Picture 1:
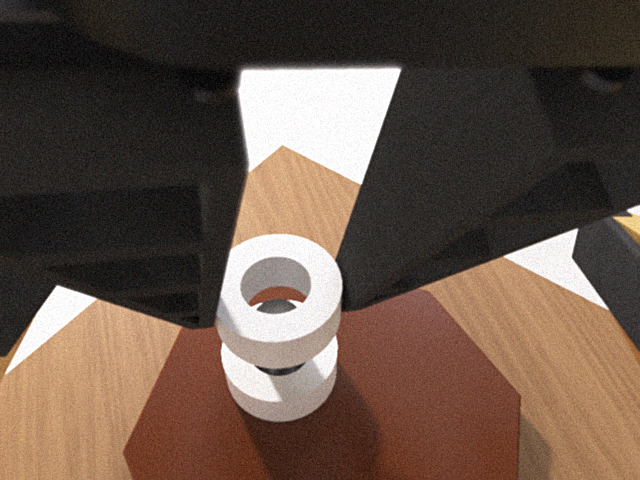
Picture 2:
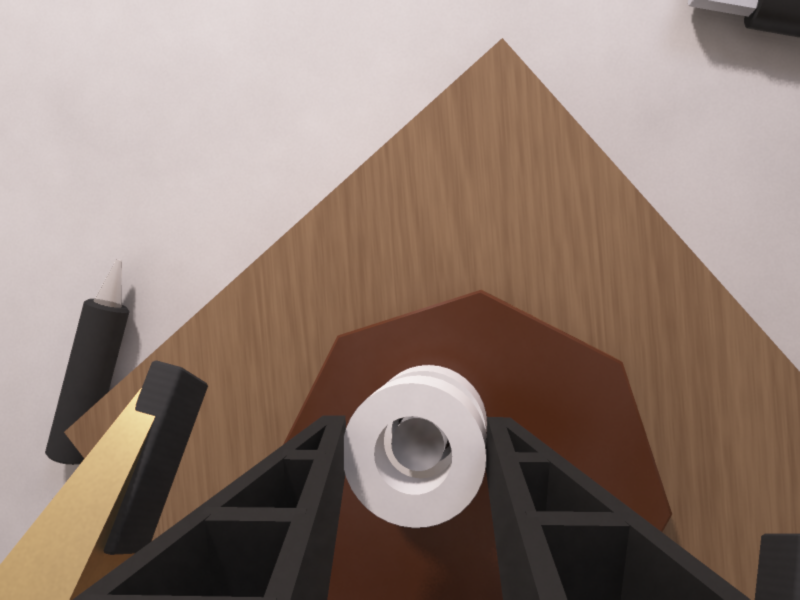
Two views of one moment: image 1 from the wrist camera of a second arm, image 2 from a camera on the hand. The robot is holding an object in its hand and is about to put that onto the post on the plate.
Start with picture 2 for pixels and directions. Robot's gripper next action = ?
It's lined up and straight, so slide it straight on.
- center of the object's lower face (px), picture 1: [278, 313]
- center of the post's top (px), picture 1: [276, 319]
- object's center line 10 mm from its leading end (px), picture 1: [276, 287]
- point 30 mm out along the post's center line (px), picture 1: [268, 232]
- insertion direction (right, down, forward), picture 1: [-0.01, 0.65, 0.76]
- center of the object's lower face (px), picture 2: [419, 442]
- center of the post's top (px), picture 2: [417, 444]
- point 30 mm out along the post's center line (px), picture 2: [395, 485]
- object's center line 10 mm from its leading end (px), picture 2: [413, 453]
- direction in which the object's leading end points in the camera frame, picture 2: [0.15, -0.02, 0.99]
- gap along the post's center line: 1.1 mm
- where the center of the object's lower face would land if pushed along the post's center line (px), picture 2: [420, 441]
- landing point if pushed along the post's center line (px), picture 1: [278, 315]
